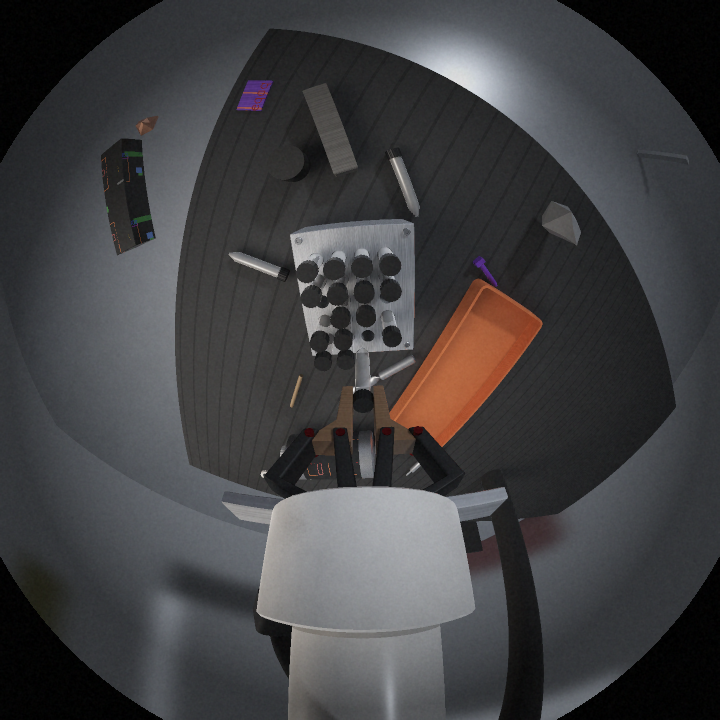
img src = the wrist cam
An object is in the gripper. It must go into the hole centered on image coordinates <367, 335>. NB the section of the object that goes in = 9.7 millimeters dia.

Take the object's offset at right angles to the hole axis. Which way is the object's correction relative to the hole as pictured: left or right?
Right

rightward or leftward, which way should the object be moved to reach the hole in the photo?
rightward

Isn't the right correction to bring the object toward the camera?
Yes
